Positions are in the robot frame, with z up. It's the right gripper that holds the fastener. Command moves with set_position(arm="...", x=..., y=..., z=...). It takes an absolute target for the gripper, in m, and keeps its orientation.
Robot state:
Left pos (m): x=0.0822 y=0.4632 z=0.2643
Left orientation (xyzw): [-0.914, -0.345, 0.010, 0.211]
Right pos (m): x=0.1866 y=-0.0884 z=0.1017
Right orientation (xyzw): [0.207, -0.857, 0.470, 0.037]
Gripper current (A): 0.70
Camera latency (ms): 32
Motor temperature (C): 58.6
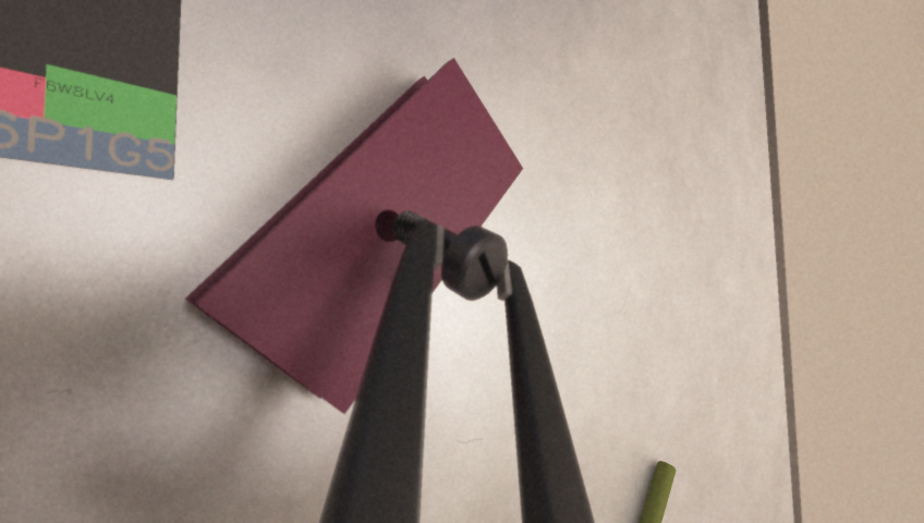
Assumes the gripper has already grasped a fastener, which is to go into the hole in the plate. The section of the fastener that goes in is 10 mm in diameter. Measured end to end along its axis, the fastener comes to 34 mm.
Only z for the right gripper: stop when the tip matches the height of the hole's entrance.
set_position(arm="right", x=0.1866, y=-0.0884, z=0.0938)
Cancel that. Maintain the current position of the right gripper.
set_position(arm="right", x=0.1866, y=-0.0884, z=0.1017)
